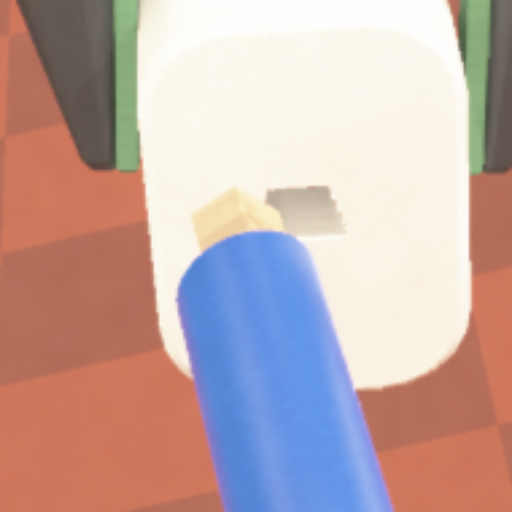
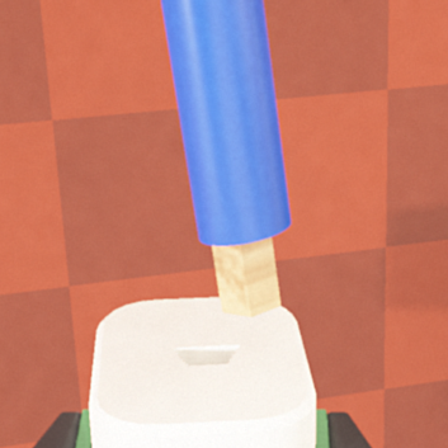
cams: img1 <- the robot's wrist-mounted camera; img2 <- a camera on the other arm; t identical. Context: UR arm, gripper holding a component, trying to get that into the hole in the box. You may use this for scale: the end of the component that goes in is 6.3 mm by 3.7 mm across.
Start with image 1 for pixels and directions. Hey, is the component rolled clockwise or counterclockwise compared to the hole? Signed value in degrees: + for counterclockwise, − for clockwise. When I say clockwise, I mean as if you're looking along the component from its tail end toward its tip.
+30
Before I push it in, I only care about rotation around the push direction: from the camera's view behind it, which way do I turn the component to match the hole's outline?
Clockwise
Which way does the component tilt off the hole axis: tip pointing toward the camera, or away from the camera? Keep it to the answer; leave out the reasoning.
toward
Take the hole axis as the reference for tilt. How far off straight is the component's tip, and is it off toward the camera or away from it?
3°, toward the camera
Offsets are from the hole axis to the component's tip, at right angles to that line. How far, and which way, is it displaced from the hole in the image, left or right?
5.3 mm left
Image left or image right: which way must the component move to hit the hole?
Image right
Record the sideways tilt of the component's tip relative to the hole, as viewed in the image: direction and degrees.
Left, 7°
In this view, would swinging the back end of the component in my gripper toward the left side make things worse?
No
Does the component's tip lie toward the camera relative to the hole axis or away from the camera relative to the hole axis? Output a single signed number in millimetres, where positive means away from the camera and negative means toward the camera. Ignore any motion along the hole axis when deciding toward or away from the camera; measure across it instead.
-5.0
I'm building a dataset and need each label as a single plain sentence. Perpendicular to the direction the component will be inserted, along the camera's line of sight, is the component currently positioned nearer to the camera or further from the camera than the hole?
It is positioned nearer to the camera.
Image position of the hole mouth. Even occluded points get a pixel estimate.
(299, 214)
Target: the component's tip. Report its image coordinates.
(226, 216)
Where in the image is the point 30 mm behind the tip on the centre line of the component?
(299, 481)
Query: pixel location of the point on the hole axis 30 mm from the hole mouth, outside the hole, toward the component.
(323, 452)
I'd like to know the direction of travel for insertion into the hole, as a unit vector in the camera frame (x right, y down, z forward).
[-0.11, -0.60, 0.80]
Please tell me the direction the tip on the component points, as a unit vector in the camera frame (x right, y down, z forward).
[-0.22, -0.62, 0.75]
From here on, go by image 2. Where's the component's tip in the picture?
(256, 308)
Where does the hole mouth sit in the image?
(206, 355)
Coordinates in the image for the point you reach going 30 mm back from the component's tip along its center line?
(215, 22)
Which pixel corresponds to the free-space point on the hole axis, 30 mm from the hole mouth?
(198, 92)
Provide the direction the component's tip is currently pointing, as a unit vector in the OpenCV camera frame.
[0.13, 0.92, 0.38]
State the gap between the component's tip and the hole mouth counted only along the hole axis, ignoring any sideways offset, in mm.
7.9 mm
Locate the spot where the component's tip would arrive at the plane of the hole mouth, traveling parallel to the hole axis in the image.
(257, 373)
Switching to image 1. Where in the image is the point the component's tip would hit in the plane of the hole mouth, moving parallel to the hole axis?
(223, 160)
